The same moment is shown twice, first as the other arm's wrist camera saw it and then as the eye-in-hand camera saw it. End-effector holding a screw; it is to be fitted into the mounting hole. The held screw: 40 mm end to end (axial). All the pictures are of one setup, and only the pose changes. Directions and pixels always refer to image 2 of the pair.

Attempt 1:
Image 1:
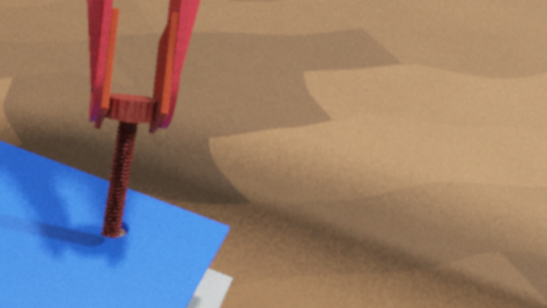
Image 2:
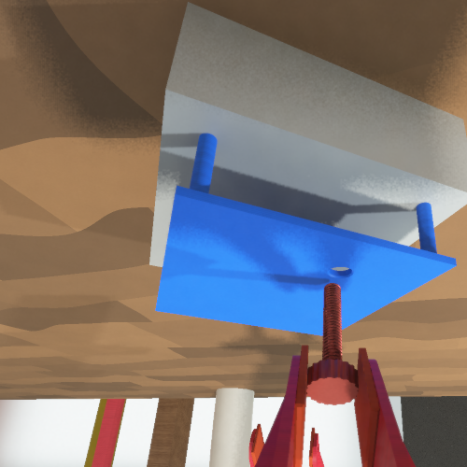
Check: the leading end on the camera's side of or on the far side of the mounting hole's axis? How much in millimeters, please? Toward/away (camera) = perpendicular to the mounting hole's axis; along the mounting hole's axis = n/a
Far side, 7 mm
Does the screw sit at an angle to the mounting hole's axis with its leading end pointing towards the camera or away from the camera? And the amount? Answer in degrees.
Away, 23 deg
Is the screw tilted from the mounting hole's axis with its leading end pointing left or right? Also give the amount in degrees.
0 deg
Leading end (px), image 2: (332, 288)
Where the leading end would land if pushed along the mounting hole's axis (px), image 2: (332, 281)

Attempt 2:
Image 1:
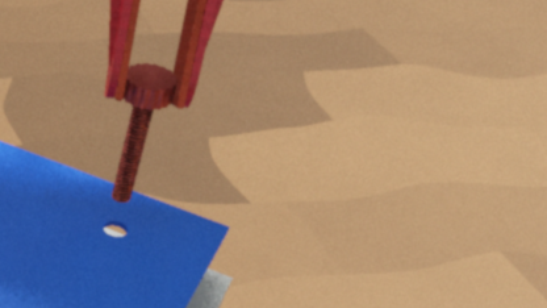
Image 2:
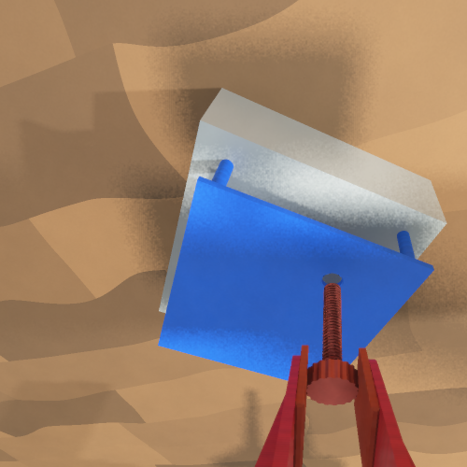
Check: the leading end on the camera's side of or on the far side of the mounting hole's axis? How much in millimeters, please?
Camera's side, 4 mm
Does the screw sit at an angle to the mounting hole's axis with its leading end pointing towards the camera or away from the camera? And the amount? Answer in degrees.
0 deg
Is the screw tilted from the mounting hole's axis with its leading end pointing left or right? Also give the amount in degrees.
0 deg
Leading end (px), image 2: (332, 288)
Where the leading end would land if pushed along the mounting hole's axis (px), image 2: (332, 272)

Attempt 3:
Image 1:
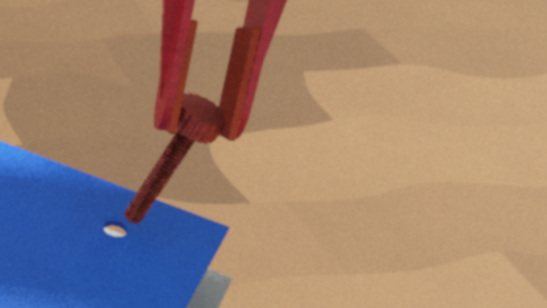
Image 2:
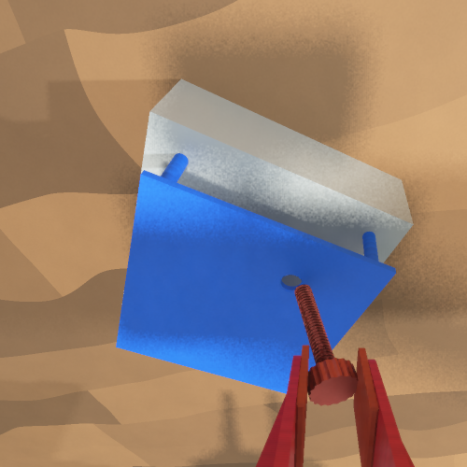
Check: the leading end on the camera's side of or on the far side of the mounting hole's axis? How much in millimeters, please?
Camera's side, 1 mm
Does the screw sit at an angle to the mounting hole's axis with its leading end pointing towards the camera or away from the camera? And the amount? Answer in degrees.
Away, 1 deg
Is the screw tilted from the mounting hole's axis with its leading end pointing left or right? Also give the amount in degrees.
Left, 16 deg
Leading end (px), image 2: (302, 290)
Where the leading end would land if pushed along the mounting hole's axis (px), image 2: (303, 282)

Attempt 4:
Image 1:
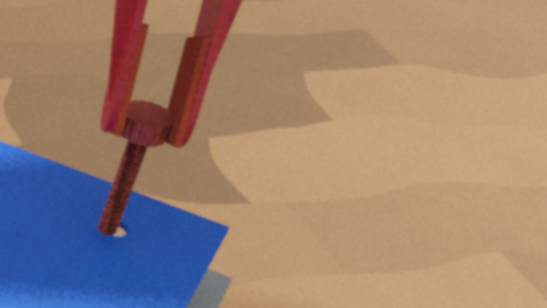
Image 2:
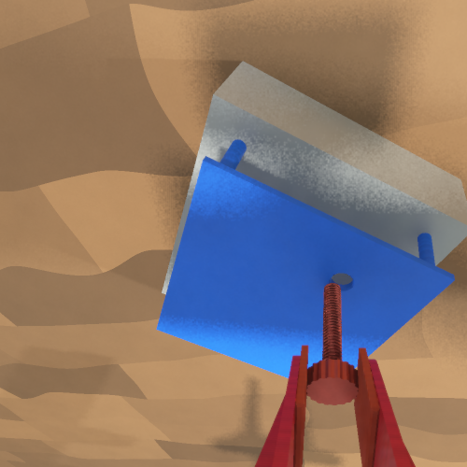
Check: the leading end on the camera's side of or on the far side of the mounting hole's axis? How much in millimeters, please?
Far side, 3 mm
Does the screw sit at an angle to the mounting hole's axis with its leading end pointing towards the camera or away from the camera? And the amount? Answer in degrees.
Away, 2 deg
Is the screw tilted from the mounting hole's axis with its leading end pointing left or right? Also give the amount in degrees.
Left, 5 deg
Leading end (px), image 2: (332, 288)
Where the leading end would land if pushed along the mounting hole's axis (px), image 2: (332, 286)
